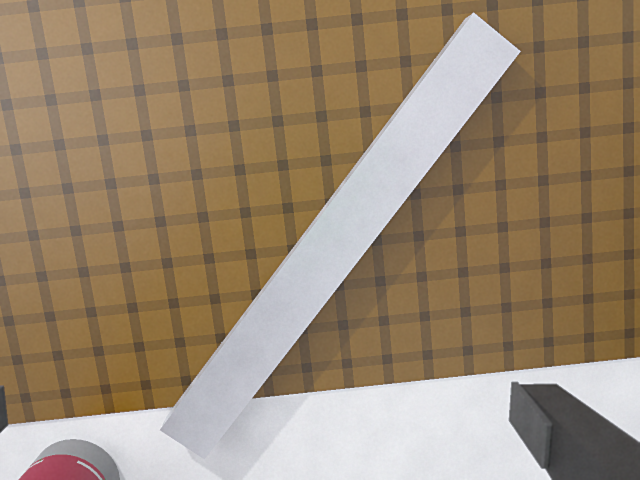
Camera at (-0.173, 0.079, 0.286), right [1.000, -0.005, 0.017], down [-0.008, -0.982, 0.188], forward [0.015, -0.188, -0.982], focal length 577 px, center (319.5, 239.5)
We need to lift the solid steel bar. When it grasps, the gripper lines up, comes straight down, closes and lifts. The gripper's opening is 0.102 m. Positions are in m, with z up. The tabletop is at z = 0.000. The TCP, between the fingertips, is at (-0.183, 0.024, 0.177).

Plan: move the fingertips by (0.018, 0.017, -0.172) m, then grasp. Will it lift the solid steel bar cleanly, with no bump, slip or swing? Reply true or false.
false

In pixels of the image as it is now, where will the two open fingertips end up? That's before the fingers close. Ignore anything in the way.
(222, 208) and (429, 207)

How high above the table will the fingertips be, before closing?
0.005 m

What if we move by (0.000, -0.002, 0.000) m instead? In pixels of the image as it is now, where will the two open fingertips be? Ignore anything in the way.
(8, 416) and (508, 411)

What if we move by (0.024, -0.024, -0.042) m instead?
(178, 414) and (537, 411)
